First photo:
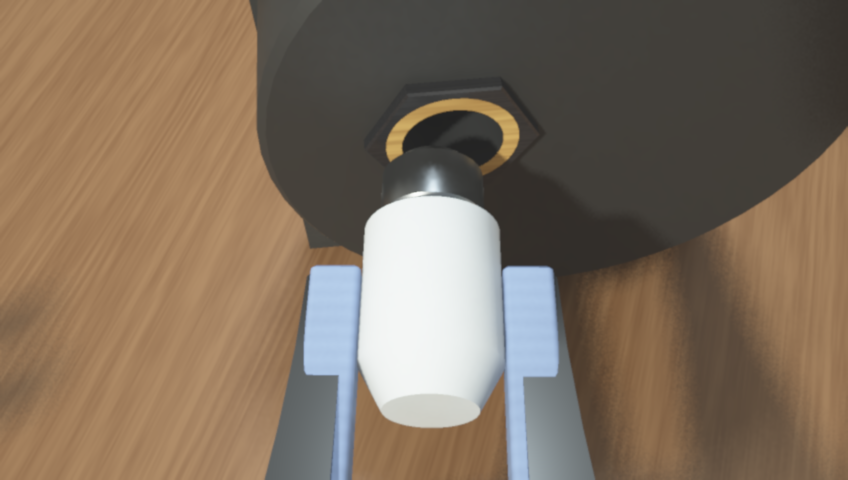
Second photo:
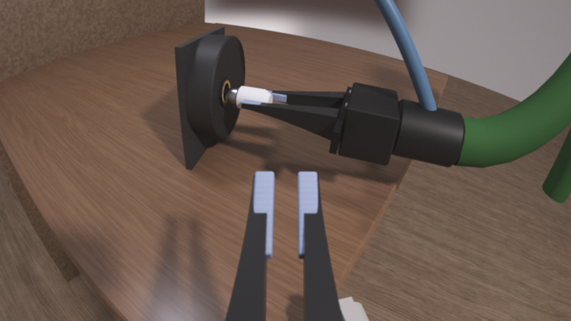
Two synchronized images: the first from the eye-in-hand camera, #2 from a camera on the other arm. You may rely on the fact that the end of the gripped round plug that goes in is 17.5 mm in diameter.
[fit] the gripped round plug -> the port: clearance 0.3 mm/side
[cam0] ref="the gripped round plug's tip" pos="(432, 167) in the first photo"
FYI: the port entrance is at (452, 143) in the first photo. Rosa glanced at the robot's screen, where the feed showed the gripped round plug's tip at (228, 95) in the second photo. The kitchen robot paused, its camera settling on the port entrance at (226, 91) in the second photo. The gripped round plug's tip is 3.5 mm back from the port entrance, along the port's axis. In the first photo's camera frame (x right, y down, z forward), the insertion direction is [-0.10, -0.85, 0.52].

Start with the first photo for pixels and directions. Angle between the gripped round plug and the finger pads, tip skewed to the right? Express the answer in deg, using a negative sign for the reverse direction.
0
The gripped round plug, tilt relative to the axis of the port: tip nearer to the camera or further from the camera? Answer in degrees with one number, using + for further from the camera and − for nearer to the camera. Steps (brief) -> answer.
If it were straight, the gripped round plug would be seen about 54° from end-on
It's seen about 53° from end-on
Its tail end leans 54 - 53 = 1° nearer to the camera, so its tip points further from the camera
So: 1
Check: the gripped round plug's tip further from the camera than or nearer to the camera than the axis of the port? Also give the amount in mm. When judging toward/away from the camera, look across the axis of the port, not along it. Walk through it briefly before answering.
The first photo: tip at (432, 167), port at (452, 143)
The second photo: tip at (228, 95), port at (226, 91)
Let g be the gap along the axis, d the offset away from the first photo's camera, and s the offset to the right in the first photo
s ≈ -4.1 mm
In the first photo it looks 3.5 mm out along the axis: 0.79 g + 0.61 d + 0.01 s = 3.5
In the second photo it looks 3.1 mm across the axis (down is positive): 0.88 d - 0.47 s = 3.1
Solving: g = 3.5 mm, d = 1.3 mm
So: further, 1.3 mm
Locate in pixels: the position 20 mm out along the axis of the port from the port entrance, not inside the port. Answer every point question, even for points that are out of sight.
(467, 239)
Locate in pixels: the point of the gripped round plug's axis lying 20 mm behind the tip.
(431, 265)
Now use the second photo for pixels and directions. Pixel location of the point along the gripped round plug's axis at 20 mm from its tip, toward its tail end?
(246, 98)
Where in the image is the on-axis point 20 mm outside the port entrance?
(245, 93)
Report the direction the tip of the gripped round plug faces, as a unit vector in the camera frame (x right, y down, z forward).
[-0.96, -0.21, 0.20]
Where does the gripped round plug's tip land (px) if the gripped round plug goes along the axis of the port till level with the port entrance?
(224, 94)
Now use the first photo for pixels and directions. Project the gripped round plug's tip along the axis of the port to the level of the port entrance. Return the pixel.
(430, 151)
